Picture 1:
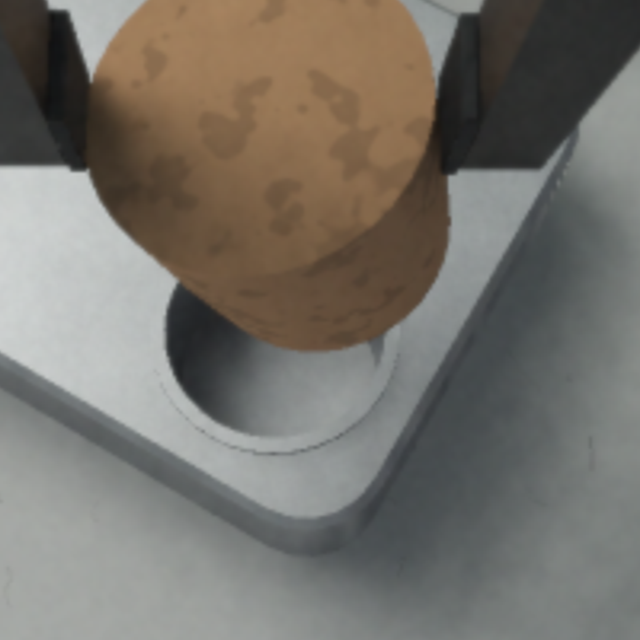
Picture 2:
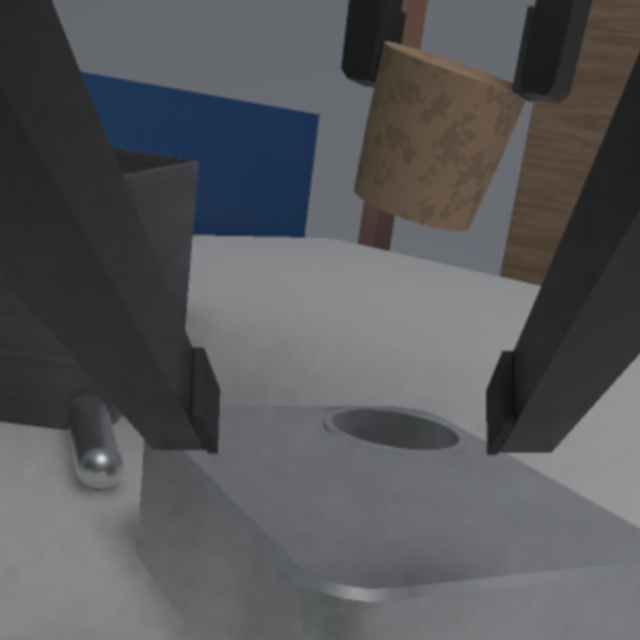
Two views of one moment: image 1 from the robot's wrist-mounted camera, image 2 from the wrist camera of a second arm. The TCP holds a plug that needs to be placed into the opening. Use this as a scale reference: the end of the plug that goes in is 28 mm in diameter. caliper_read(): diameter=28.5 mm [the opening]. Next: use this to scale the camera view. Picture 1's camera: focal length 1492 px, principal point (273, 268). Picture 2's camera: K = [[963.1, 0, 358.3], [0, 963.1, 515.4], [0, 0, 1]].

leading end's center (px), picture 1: (322, 229)
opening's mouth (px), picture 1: (274, 329)
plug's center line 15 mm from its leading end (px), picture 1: (288, 169)
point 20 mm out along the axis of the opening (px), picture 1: (270, 284)
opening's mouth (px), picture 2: (395, 428)
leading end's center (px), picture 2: (411, 207)
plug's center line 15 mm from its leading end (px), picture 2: (435, 134)
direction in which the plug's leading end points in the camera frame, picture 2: [-0.29, 0.83, 0.48]
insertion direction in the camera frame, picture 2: [-0.14, 0.92, 0.36]
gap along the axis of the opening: 46 mm
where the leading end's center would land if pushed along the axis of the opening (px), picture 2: (378, 420)
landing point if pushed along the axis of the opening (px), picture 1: (319, 345)

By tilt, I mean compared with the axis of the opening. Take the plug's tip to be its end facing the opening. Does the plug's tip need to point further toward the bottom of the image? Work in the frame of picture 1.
No

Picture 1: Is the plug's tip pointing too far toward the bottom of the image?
Yes

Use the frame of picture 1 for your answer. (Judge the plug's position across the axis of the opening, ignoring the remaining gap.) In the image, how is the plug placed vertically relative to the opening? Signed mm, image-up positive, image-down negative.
-2 mm

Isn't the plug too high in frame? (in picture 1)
No

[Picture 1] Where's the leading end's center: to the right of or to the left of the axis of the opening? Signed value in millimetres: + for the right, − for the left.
6

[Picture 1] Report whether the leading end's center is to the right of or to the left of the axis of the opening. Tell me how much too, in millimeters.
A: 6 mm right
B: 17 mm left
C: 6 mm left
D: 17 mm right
A

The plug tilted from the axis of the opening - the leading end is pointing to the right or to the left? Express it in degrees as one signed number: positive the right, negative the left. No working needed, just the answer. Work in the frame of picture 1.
12

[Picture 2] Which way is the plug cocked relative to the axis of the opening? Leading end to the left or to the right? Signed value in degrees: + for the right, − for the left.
-9

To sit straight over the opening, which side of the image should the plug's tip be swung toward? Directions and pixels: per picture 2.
Right
